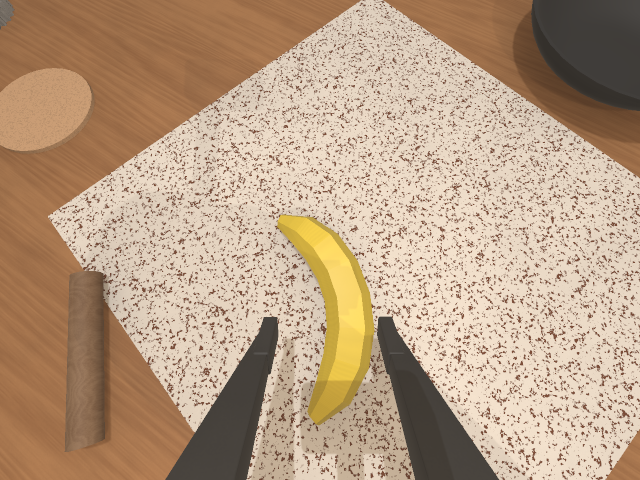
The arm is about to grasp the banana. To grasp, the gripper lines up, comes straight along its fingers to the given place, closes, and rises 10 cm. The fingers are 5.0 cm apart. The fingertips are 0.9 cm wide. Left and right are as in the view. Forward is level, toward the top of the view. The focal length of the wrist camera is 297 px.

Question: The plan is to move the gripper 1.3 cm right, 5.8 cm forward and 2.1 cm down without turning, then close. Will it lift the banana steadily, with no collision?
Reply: No
